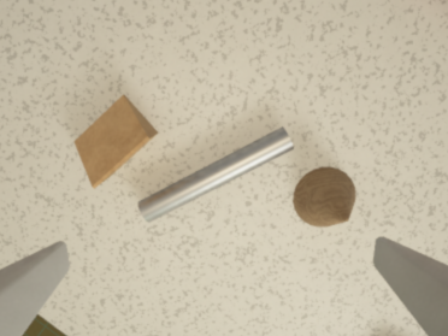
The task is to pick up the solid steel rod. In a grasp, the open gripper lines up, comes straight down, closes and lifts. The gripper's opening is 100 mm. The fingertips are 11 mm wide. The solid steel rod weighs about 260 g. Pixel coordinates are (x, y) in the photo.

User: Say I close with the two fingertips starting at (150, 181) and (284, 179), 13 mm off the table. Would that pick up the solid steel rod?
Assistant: No
